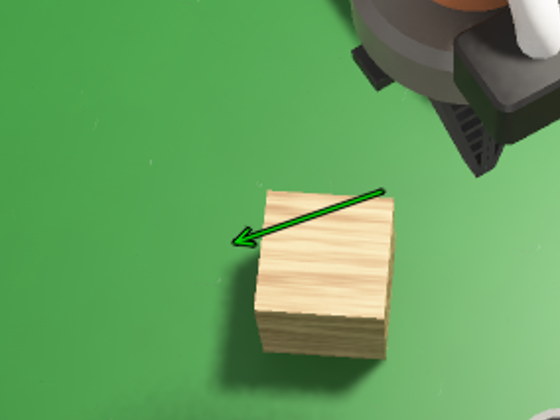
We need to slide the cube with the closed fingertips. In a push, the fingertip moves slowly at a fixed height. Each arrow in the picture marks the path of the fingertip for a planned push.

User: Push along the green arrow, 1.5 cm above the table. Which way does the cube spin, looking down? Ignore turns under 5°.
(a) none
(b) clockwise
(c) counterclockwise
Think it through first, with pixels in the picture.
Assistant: The push goes from (381, 191) to (236, 242).
In the picture, it goes mostly left.
The center of mass is at (327, 276). Projected to the push's height, it's at (329, 286).
The push's line passes above the center of mass.
Pushing left, above the center of mass, turns it counterclockwise.
Answer: c
